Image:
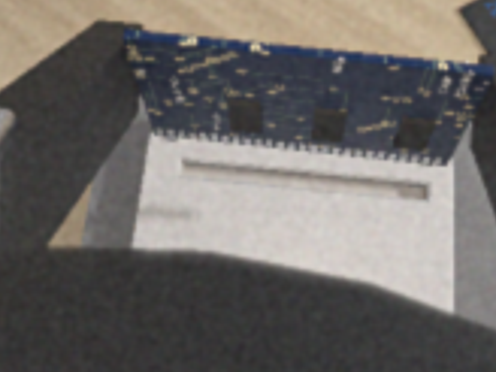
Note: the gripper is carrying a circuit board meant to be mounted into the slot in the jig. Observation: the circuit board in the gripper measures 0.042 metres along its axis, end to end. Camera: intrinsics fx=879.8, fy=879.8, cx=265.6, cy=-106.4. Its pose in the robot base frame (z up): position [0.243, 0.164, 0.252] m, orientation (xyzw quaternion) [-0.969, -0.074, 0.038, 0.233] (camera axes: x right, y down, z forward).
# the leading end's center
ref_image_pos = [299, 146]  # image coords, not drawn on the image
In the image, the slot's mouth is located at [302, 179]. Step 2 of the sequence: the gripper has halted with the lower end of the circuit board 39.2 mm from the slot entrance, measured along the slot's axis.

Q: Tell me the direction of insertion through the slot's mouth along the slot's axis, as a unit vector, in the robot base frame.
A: [0.00, 0.00, -1.00]
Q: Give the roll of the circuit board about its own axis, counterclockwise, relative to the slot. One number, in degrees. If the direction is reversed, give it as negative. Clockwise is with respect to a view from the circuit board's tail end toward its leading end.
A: 0
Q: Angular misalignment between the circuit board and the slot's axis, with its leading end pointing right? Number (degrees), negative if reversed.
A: -2
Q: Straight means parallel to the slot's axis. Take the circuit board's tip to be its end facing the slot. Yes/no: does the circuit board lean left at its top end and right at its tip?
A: no
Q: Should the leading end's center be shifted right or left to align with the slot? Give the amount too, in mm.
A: right, 0.5 mm
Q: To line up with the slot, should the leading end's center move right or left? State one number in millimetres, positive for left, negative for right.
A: -0.5
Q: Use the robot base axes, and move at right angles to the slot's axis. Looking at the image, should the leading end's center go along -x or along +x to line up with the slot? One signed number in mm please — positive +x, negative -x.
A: 0.4
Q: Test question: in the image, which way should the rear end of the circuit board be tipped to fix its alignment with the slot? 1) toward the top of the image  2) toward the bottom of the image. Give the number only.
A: 2
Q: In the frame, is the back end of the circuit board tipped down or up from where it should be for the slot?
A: up
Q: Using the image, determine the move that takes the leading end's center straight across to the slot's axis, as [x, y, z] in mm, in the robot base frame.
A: [0.4, 0.7, 0.0]
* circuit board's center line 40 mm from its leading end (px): [306, 56]
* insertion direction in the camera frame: [0.04, 0.46, 0.89]
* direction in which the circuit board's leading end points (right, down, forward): [0.01, 0.57, 0.82]
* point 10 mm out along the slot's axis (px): [302, 171]
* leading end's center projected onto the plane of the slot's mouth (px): [300, 182]
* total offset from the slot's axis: 0.8 mm
